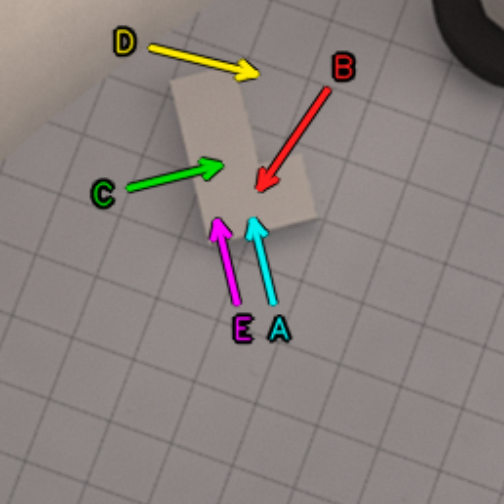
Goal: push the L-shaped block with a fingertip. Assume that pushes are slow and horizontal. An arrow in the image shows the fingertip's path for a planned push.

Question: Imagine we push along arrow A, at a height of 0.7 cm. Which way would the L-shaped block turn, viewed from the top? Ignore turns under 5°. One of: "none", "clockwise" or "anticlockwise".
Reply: none
